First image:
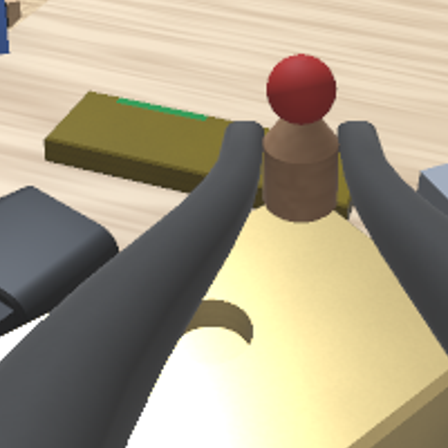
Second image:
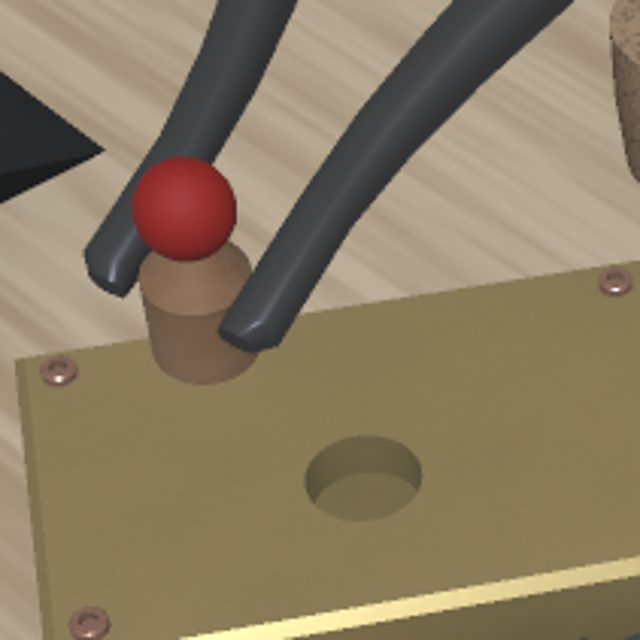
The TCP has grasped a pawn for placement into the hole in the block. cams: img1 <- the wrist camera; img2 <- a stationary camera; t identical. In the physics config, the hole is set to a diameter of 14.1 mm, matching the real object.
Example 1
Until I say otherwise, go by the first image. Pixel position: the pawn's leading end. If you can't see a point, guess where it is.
(300, 201)

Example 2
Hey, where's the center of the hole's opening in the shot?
(211, 330)

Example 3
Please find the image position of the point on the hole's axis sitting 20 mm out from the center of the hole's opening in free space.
(214, 238)

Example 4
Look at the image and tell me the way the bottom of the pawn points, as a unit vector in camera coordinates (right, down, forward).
[0.00, 0.90, 0.43]

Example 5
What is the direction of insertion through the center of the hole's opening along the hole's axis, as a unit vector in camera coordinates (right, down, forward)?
[-0.06, 0.88, 0.46]

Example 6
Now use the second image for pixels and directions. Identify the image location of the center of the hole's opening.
(363, 477)

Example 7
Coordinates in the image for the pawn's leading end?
(207, 347)

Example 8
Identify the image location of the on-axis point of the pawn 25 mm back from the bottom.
(180, 181)

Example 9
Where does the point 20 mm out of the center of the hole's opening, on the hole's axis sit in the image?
(348, 356)

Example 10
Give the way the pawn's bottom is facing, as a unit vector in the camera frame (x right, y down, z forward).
[-0.04, 0.58, 0.82]

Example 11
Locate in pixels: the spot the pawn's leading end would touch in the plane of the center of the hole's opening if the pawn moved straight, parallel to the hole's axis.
(232, 480)

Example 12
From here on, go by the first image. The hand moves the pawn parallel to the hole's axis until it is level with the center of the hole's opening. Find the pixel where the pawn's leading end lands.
(292, 300)

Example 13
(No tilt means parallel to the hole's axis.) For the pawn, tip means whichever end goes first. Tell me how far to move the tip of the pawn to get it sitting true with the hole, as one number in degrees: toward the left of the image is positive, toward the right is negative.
3°

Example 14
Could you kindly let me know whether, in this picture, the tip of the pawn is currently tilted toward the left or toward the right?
The tip is tilted toward the right.

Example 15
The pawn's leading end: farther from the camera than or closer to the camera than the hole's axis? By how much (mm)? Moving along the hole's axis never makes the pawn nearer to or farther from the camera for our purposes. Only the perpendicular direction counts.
farther, 8 mm

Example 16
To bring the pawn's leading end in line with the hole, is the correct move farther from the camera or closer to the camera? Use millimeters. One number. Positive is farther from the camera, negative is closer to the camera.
-8

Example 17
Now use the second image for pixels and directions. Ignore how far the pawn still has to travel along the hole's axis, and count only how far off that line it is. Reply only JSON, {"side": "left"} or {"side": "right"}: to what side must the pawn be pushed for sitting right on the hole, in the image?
{"side": "right"}

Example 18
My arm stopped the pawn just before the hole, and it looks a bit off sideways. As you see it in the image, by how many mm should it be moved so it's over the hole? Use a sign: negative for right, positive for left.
-15 mm
